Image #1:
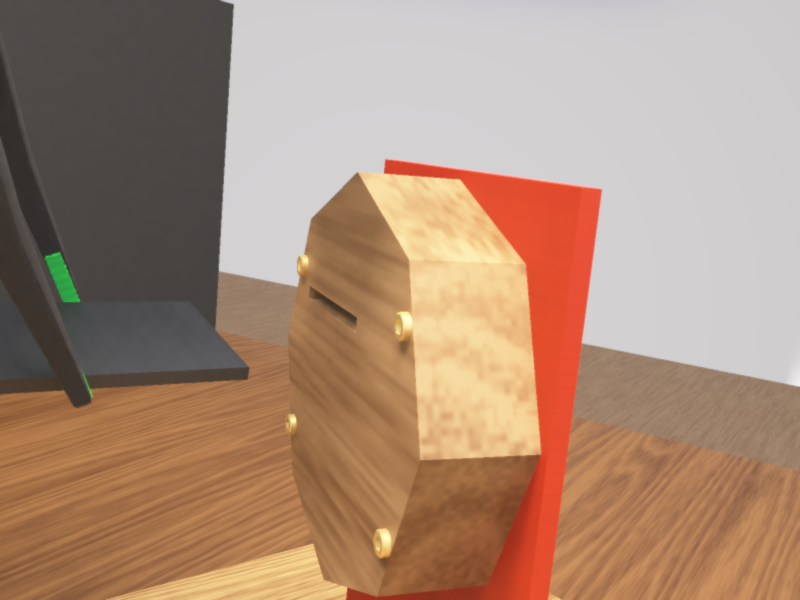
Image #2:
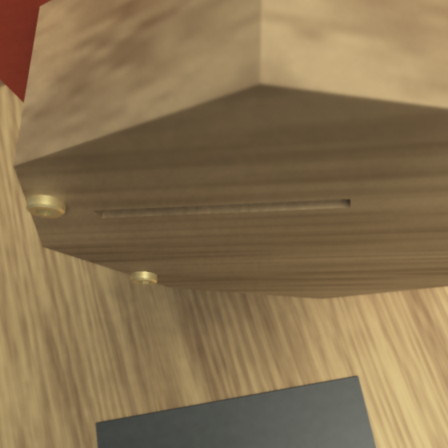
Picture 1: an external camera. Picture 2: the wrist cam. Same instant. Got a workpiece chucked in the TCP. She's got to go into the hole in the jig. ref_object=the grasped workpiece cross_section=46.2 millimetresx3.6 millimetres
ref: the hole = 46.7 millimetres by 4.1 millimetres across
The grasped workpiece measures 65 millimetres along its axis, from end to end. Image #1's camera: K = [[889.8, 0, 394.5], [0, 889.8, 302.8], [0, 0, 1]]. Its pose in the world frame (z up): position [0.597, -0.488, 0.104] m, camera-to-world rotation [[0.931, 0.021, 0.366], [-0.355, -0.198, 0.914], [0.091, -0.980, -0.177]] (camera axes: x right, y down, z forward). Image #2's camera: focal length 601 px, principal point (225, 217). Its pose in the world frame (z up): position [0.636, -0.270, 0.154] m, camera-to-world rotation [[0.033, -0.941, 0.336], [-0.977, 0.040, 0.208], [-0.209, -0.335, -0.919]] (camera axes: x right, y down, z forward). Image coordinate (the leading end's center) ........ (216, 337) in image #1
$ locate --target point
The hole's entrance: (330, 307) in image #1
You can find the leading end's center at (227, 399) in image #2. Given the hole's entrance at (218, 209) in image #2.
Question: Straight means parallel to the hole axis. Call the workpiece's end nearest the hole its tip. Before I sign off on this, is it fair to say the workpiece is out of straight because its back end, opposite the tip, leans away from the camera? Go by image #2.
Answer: No
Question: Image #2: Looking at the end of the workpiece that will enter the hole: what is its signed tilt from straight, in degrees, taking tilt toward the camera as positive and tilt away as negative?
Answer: -3°
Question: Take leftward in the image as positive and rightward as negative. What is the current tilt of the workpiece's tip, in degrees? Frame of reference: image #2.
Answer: 11°
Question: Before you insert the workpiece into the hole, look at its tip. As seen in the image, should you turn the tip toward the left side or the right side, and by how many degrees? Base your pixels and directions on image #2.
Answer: The right side, 11 degrees
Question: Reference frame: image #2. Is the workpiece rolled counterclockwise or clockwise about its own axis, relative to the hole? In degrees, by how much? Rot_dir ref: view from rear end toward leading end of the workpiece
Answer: Clockwise, 10 degrees
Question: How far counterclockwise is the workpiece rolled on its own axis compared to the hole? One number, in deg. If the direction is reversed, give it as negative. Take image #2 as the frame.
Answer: -10
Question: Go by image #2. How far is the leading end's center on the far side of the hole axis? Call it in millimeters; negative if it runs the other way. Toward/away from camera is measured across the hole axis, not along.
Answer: 8.6
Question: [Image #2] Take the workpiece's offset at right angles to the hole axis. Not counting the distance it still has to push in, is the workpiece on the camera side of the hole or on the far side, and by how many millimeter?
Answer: On the far side, 8.6 mm.
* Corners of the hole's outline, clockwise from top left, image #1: (309, 285), (357, 317), (355, 332), (308, 298)
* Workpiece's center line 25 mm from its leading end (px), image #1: (126, 340)
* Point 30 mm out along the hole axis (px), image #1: (227, 305)
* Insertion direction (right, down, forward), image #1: [0.93, 0.02, 0.37]
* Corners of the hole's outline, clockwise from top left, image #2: (93, 210), (350, 199), (350, 207), (102, 217)
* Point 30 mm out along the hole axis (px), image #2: (211, 380)
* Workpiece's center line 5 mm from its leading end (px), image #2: (232, 429)
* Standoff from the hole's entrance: 32.5 mm
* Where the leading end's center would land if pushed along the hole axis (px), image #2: (233, 225)
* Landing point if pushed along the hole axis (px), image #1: (329, 338)
